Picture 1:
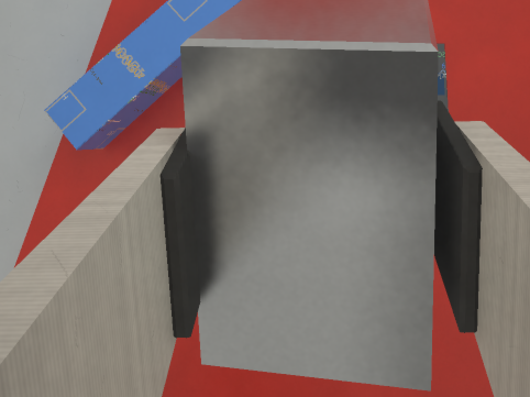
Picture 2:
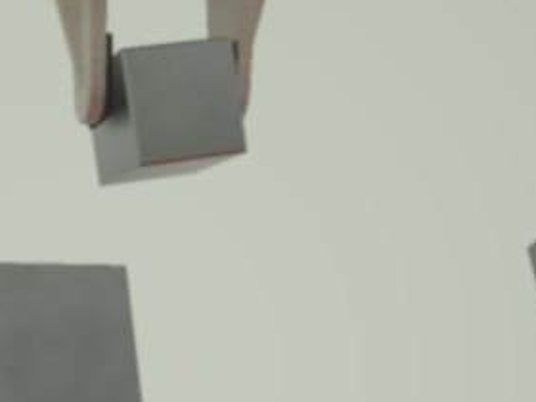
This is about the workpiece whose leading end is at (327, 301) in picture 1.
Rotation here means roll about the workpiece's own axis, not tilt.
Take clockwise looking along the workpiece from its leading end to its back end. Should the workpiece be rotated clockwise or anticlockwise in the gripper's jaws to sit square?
clockwise
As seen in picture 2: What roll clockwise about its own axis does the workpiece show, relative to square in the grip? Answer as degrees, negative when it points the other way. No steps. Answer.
-8.8
